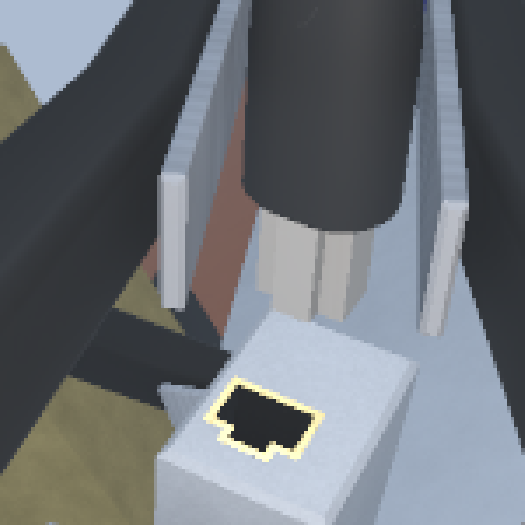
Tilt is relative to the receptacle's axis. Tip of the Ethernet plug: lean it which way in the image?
Left

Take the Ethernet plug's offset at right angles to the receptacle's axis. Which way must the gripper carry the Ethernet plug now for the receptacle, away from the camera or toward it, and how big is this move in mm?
Away from the camera, 1.8 mm.

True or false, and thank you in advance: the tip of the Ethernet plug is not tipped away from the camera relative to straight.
True

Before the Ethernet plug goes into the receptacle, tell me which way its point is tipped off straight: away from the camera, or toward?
Toward

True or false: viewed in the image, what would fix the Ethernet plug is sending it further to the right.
False
